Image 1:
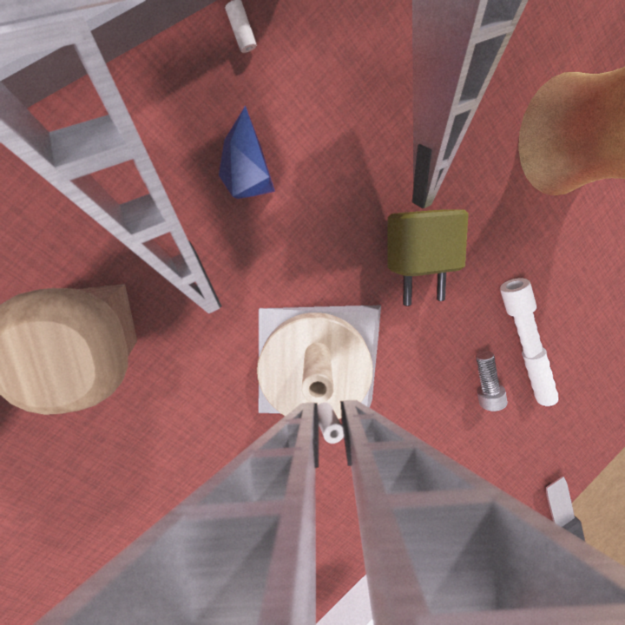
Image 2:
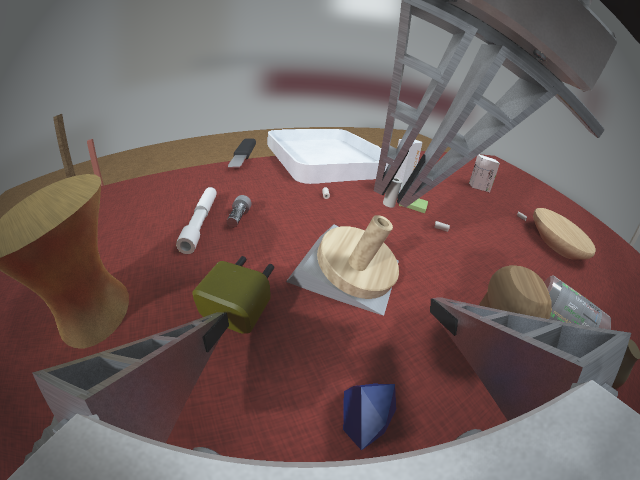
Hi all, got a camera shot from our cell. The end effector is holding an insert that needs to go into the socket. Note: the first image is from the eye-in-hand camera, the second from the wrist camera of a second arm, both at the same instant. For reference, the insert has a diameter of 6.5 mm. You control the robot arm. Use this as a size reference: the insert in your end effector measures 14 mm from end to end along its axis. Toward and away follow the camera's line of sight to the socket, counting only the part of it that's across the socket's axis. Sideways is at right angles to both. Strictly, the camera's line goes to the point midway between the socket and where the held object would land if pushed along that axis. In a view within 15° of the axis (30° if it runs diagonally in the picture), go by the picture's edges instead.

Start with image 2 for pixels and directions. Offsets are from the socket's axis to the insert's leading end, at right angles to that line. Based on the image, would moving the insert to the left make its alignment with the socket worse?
Yes
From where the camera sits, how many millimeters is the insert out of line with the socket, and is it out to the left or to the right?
2.3 mm, to the left
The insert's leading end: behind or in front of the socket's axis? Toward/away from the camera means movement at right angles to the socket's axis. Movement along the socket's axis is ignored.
Behind
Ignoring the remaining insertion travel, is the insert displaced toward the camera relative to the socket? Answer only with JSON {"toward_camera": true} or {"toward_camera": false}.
{"toward_camera": false}
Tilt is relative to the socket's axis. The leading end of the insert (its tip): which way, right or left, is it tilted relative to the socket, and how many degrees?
Right, 12°
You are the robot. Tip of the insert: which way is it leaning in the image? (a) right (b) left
a
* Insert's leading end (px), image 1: (323, 410)
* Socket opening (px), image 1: (317, 389)
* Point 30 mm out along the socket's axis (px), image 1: (318, 440)
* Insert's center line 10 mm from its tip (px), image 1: (330, 426)
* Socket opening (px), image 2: (383, 222)
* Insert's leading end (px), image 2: (388, 204)
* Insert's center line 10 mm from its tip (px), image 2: (393, 187)
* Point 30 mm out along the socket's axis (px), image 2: (411, 175)
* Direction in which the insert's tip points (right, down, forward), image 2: [-0.12, 0.77, 0.62]
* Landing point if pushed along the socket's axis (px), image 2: (380, 217)
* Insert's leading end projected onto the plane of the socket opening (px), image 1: (323, 396)
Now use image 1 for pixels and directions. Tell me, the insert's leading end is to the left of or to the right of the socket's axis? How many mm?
Right, 1.9 mm
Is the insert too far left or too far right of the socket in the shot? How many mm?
Right, 1.9 mm
